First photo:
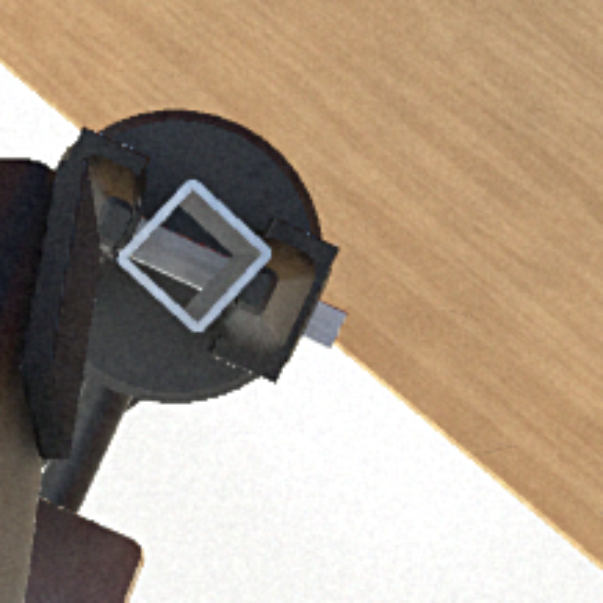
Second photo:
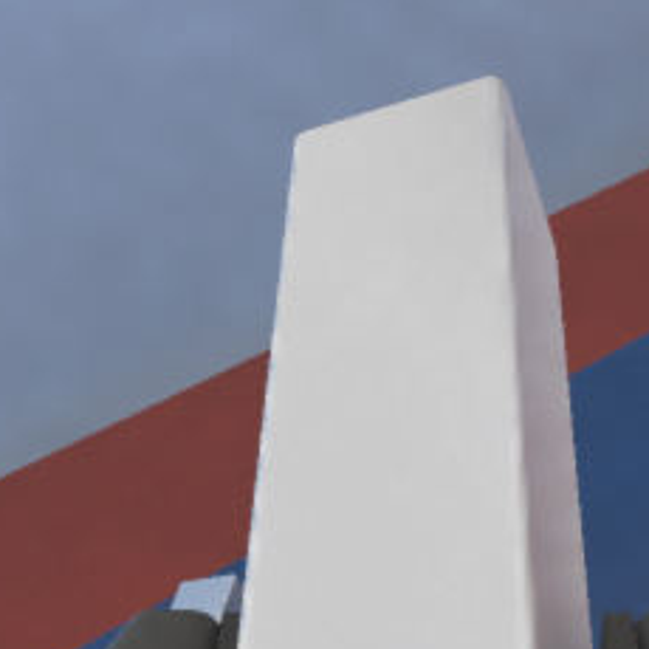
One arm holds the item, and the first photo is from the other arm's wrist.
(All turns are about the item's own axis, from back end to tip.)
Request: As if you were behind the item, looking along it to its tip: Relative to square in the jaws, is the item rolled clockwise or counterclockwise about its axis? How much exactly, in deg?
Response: counterclockwise, 17.6°
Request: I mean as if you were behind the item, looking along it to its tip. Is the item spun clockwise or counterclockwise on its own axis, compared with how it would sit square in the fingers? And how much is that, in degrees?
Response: counterclockwise, 17.6°
